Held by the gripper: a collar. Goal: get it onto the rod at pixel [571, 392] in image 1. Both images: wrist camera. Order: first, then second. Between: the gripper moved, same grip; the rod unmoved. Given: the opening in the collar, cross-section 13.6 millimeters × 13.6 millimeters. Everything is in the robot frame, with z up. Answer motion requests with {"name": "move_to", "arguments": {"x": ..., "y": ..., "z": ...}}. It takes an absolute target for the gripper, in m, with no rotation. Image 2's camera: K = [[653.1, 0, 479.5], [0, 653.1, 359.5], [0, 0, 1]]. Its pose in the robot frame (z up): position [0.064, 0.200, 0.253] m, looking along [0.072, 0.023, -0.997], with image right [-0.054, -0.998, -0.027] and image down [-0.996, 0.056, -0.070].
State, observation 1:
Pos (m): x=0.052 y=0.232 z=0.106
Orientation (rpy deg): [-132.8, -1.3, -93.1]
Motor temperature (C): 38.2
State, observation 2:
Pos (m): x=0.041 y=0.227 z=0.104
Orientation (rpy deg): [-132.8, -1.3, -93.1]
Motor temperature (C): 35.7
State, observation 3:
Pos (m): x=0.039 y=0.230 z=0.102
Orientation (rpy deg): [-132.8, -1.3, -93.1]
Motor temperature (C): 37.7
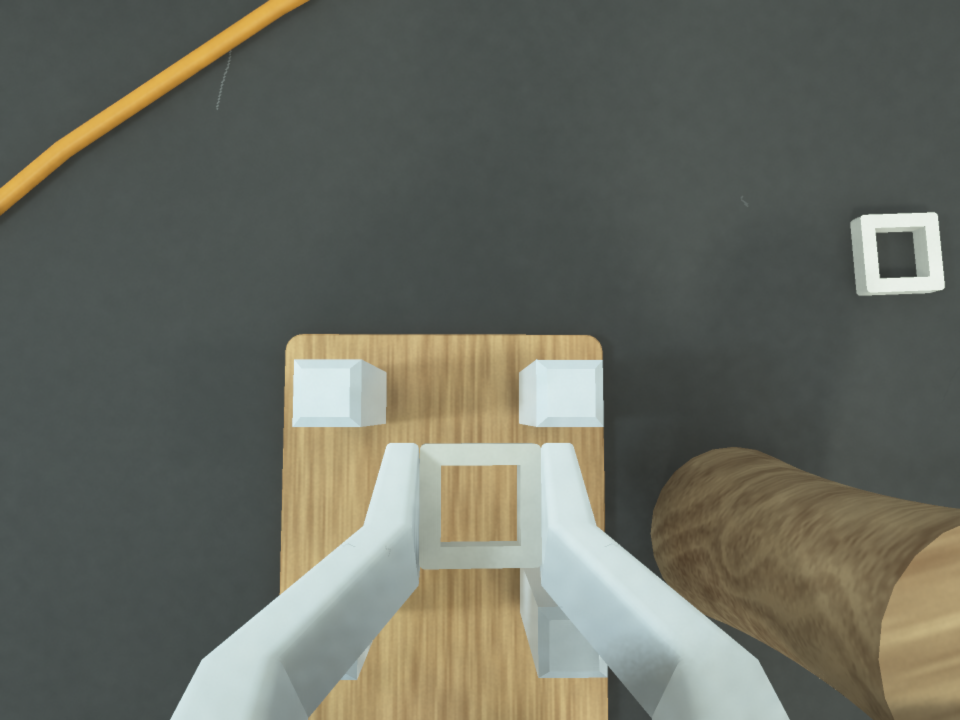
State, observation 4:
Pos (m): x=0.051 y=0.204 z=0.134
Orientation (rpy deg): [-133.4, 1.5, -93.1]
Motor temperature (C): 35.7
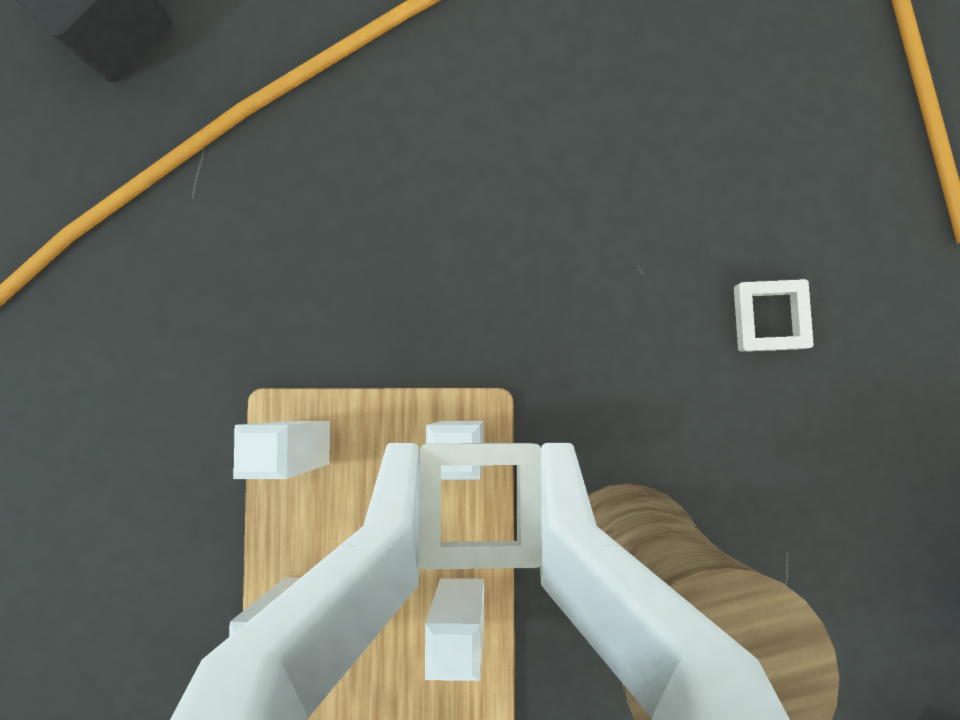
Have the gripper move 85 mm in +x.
{"name": "move_to", "arguments": {"x": 0.136, "y": 0.204, "z": 0.134}}

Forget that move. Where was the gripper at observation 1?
x=0.052 y=0.232 z=0.106

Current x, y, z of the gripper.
x=0.051 y=0.204 z=0.134
